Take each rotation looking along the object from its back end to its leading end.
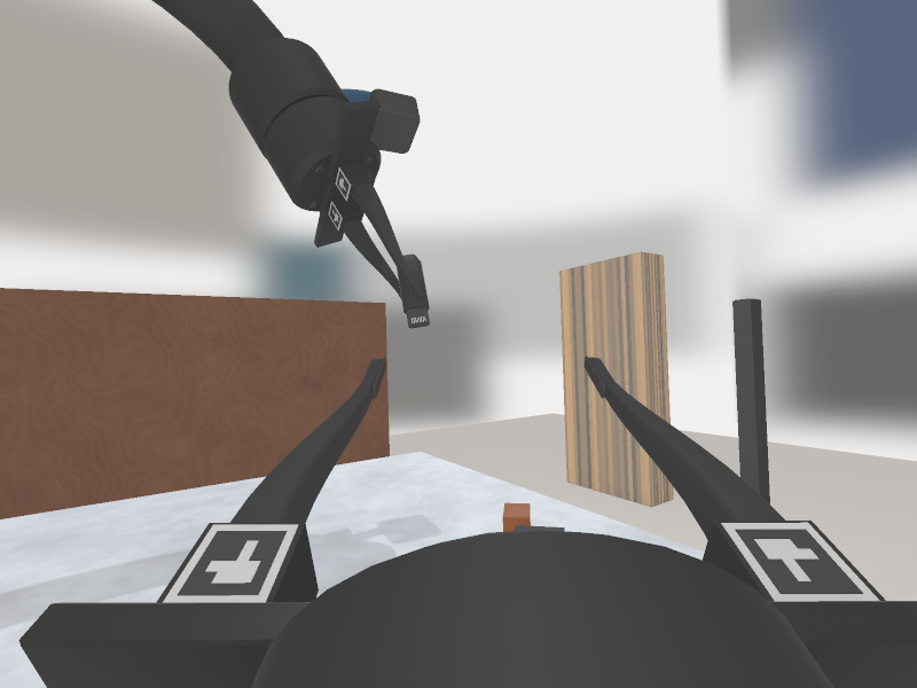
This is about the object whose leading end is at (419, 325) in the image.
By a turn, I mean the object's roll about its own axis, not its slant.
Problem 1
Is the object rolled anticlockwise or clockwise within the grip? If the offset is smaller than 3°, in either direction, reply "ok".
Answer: clockwise
